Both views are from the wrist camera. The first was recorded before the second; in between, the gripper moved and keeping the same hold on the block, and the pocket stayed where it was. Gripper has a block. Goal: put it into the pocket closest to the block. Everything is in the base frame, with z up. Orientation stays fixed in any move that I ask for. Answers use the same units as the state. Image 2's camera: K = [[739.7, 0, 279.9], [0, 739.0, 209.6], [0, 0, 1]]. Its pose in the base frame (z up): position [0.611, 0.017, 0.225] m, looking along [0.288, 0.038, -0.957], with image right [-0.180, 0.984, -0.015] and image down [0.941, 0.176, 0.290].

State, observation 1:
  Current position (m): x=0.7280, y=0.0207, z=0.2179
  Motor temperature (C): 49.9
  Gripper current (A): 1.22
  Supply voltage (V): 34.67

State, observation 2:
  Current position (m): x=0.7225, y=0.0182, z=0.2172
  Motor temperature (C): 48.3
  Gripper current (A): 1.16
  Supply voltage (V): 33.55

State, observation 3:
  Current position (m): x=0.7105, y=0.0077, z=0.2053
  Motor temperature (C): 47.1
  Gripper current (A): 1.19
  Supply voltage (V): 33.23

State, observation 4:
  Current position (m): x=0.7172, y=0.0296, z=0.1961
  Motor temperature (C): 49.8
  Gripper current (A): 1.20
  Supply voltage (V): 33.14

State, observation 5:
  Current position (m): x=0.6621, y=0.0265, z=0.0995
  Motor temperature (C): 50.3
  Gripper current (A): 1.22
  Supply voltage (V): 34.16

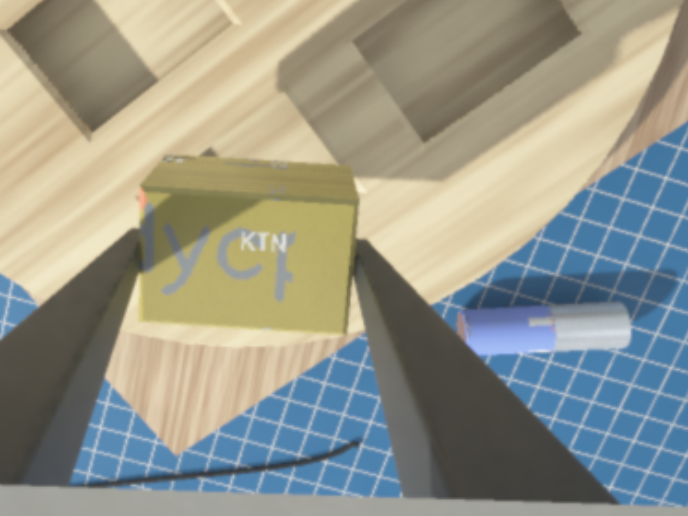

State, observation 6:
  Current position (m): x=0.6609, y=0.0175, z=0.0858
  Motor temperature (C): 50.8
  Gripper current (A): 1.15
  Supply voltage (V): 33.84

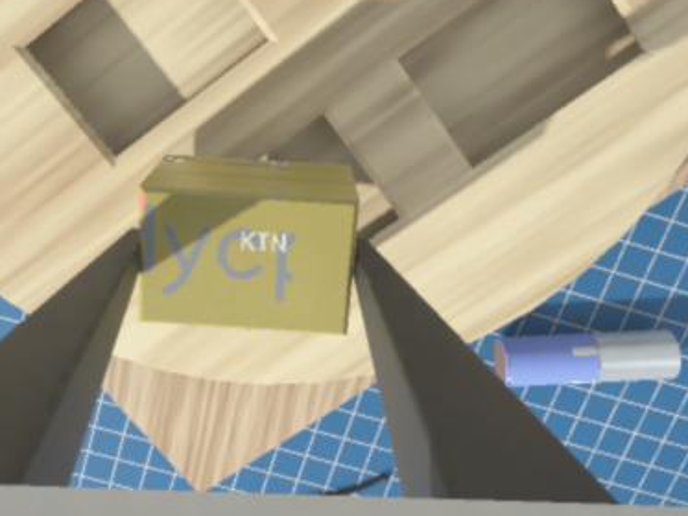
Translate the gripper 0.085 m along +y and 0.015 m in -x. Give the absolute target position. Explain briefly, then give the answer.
Now at x=0.6609, y=0.0175, z=0.0858
Move by x=-0.0150, y=0.0850, z=0.0000
x: 0.6609 - 0.0150 = 0.6459
y: 0.0175 + 0.0850 = 0.1025
z: 0.0858 + 0.0000 = 0.0858
So: x=0.6459, y=0.1025, z=0.0858

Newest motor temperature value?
50.8 C
